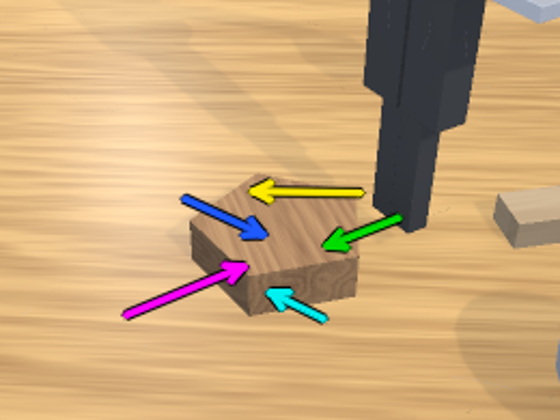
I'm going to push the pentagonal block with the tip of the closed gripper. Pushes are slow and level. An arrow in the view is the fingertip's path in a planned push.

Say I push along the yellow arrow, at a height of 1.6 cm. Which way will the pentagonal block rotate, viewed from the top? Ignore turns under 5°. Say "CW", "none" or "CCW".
CCW
